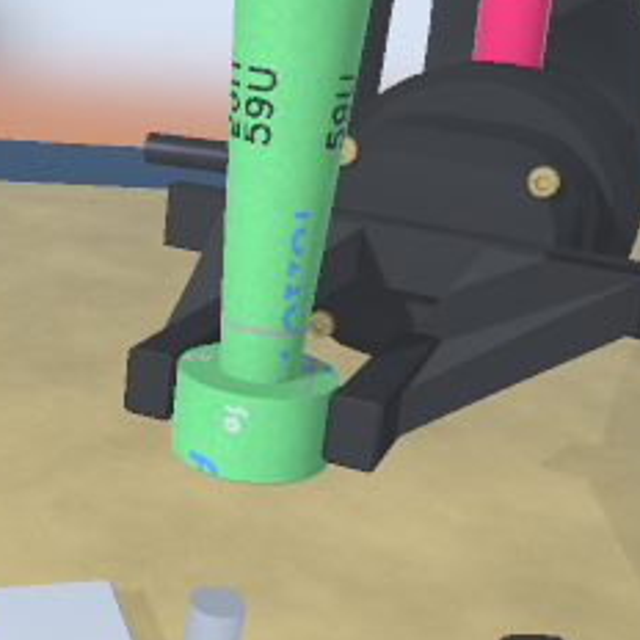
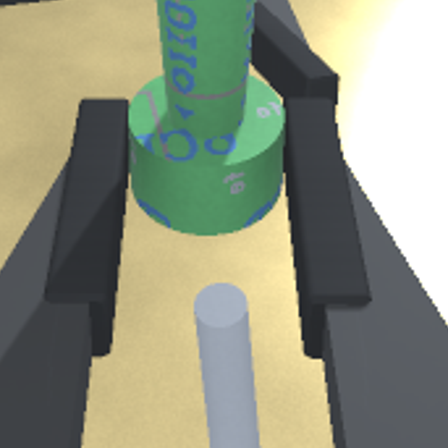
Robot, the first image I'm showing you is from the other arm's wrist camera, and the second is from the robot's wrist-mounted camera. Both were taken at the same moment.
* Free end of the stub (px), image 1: (218, 601)
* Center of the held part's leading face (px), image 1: (249, 451)
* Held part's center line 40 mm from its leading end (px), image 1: (291, 89)
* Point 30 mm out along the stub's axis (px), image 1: (265, 364)
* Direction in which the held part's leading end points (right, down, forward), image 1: [-0.10, 0.95, 0.29]
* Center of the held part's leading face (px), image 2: (206, 180)
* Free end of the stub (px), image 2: (220, 304)
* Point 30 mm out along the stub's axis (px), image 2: (200, 107)
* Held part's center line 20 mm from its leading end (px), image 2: (205, 35)
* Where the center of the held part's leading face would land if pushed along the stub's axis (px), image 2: (219, 304)
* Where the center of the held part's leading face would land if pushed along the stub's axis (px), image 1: (219, 602)
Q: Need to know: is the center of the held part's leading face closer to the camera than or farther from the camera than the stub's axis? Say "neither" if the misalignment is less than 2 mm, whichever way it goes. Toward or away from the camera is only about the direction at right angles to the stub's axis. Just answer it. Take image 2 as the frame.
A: neither
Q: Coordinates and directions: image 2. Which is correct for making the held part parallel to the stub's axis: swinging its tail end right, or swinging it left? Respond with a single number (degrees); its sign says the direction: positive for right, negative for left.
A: -4
